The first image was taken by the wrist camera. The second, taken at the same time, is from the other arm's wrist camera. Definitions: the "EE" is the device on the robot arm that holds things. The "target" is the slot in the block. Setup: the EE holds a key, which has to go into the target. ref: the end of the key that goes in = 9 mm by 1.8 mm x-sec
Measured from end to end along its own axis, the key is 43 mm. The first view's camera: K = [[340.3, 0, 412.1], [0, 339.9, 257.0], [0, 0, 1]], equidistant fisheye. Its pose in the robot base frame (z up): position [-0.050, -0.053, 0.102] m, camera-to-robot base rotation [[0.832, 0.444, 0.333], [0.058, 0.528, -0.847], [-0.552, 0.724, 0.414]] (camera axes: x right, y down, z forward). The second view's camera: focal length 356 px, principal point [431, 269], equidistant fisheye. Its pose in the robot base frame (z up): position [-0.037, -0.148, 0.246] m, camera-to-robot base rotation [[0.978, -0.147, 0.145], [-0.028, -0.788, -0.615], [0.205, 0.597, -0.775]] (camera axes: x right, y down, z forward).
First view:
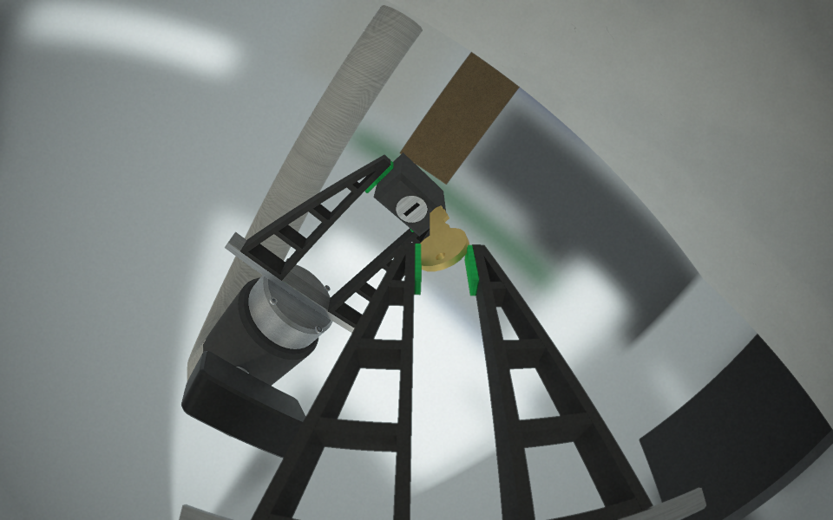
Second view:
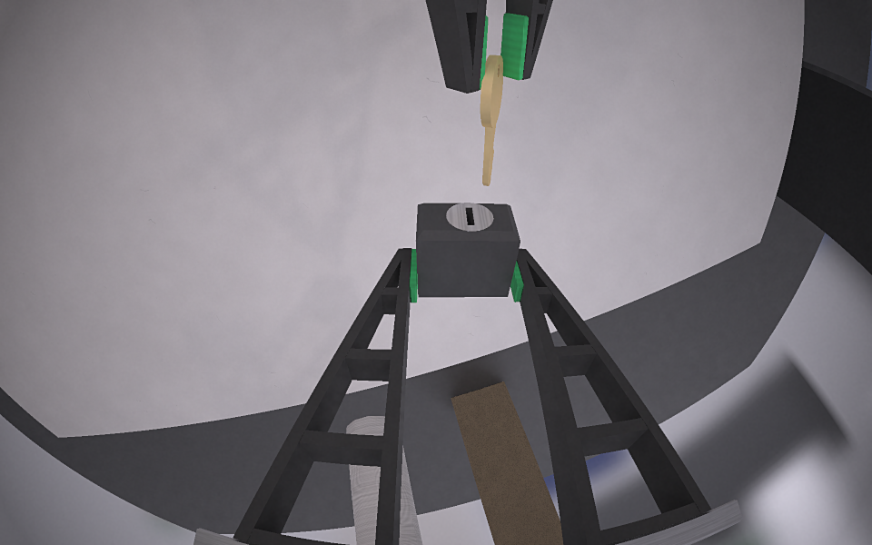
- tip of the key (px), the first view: [439, 208]
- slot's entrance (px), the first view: [411, 209]
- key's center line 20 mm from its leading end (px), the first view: [440, 231]
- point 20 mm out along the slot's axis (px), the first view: [410, 232]
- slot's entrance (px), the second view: [469, 216]
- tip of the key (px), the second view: [487, 183]
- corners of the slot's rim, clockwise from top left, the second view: [465, 207], [472, 207], [474, 225], [467, 225]
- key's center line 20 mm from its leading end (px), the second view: [490, 129]
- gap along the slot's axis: 4.8 mm
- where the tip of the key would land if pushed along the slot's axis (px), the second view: [485, 195]
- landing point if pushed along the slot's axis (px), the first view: [438, 203]

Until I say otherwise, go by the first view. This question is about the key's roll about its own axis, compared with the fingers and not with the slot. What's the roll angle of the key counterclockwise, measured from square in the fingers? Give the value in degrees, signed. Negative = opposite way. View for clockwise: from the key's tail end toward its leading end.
26.8

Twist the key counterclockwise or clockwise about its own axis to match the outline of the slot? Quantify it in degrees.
18.4° counterclockwise

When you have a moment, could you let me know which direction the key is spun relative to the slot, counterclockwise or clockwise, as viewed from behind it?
Clockwise

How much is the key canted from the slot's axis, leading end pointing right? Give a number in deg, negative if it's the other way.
1.2

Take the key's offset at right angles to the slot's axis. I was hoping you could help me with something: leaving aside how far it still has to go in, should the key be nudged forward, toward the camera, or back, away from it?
back

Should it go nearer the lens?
No

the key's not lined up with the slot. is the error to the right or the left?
to the right

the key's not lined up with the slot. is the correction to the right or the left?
to the left

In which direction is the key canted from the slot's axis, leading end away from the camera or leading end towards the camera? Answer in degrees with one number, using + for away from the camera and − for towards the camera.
1.2

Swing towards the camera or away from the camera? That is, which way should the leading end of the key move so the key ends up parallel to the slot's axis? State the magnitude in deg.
1.2° towards
